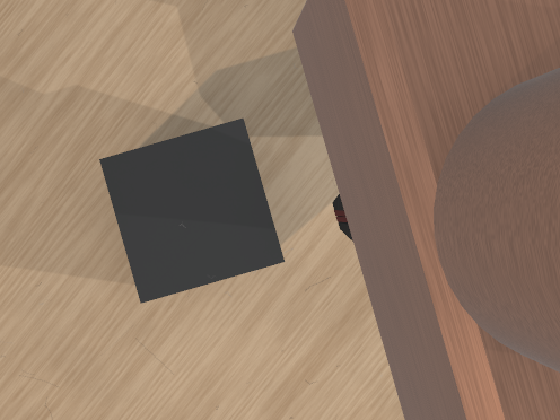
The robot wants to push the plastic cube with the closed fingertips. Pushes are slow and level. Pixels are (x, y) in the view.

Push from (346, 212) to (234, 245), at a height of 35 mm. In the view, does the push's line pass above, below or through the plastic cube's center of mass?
Below it

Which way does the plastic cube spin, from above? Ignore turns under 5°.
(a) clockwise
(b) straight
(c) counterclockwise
a
